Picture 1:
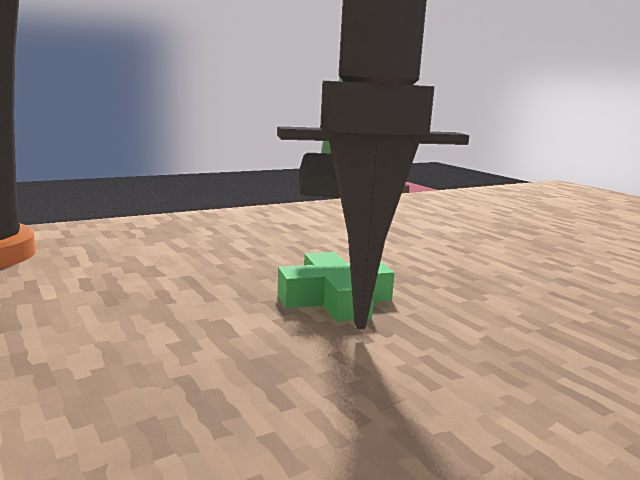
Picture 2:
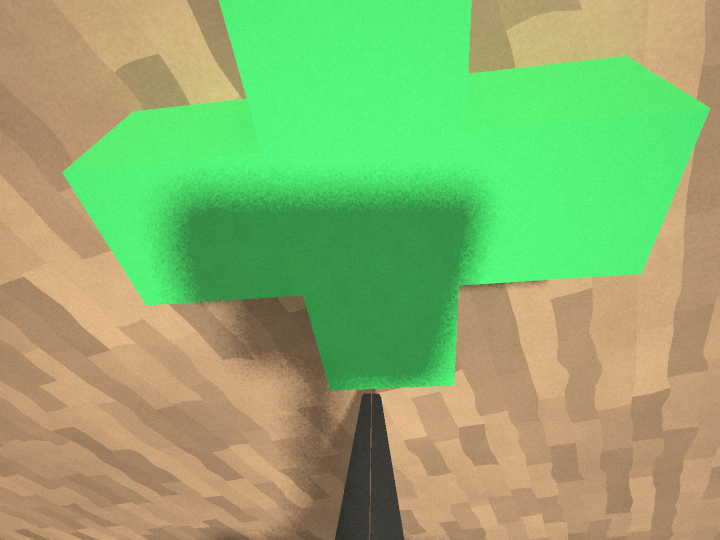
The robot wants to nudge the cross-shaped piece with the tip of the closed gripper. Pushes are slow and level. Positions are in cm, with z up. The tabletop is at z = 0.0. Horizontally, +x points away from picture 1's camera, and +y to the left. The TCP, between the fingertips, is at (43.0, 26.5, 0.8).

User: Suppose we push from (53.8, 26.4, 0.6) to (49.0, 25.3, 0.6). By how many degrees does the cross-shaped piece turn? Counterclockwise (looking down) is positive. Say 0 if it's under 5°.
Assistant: -38
